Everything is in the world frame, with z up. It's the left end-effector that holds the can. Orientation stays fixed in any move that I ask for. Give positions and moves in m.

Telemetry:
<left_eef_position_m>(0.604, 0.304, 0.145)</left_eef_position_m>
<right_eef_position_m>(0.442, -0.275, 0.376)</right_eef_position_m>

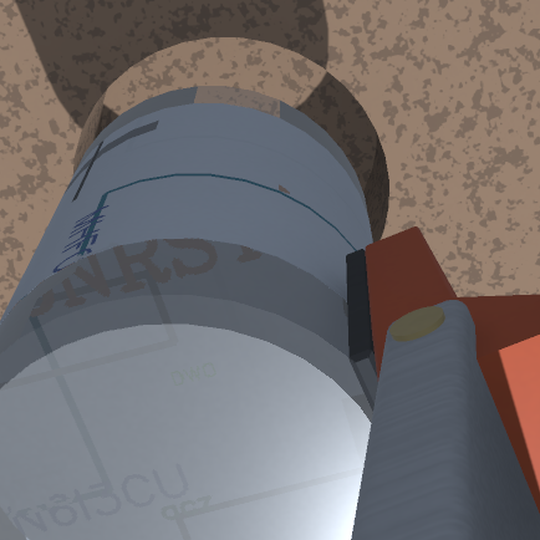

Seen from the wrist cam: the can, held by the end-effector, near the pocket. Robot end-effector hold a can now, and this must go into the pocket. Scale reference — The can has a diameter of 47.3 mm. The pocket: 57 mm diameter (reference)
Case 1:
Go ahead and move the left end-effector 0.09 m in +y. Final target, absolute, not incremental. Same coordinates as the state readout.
(0.604, 0.394, 0.145)
